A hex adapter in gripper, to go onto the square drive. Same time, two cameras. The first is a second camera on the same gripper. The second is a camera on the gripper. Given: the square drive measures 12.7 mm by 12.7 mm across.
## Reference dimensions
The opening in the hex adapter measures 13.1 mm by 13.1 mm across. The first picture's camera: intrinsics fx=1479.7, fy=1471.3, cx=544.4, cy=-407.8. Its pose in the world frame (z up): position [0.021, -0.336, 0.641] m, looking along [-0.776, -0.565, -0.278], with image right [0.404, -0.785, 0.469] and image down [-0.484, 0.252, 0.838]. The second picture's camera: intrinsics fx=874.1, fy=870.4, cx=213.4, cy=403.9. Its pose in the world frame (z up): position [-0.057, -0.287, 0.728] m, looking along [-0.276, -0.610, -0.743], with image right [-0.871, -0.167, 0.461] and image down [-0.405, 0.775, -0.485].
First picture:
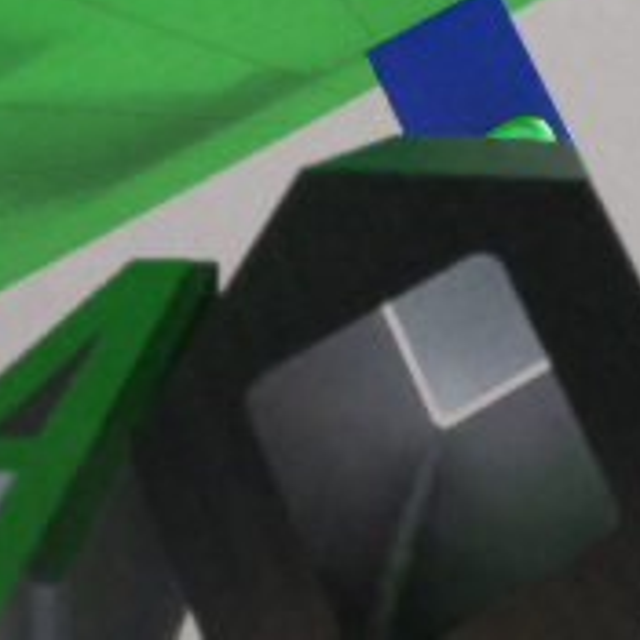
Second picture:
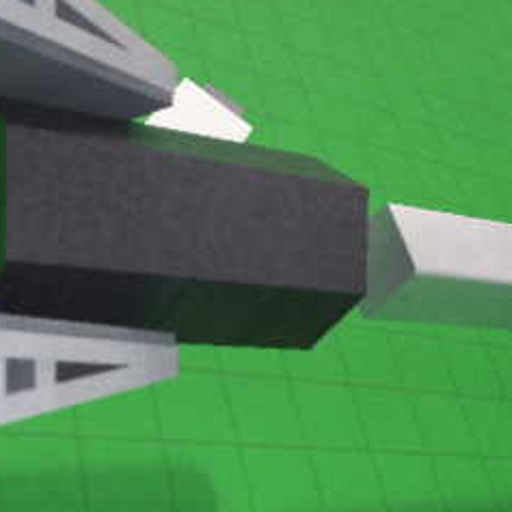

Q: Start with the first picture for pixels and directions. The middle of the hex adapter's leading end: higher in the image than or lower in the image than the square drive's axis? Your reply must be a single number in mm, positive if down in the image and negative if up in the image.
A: -1.4
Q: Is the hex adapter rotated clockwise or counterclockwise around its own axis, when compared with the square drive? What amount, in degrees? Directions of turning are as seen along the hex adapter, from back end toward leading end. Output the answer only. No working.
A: 0°
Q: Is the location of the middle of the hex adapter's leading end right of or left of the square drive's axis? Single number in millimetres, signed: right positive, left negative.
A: +0.4
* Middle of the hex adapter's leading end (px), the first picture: (476, 303)
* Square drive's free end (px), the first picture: (476, 303)
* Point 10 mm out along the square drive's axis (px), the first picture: (470, 321)
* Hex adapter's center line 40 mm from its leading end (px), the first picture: (442, 415)
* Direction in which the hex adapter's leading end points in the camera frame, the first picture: [0.00, 0.32, 0.95]
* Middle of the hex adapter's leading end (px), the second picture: (312, 253)
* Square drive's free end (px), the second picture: (375, 262)
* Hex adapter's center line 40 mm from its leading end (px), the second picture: (44, 220)
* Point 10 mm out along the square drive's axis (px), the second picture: (321, 255)
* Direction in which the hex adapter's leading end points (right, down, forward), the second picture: [0.85, 0.01, 0.52]
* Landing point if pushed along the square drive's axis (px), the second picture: (368, 260)
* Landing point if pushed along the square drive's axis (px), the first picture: (482, 285)
